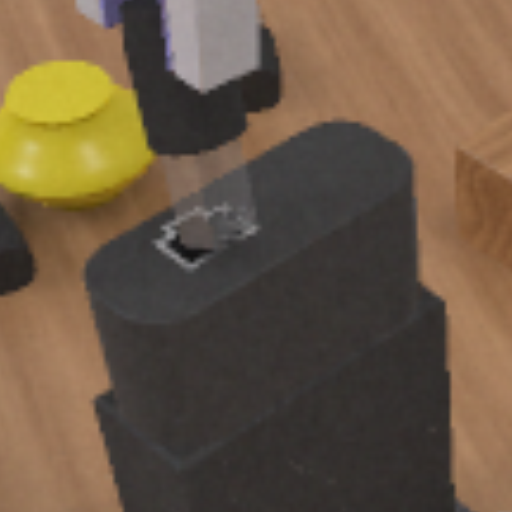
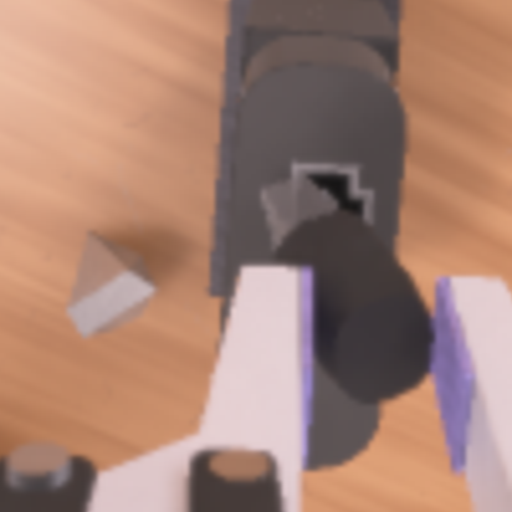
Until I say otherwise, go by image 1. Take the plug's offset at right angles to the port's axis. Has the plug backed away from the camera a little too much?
No
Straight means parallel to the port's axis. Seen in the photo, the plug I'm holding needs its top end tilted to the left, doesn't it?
No
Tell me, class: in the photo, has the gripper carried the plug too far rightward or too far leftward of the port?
It has carried it too far rightward.
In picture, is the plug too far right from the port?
Yes
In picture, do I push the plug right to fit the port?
No
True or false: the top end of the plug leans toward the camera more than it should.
False
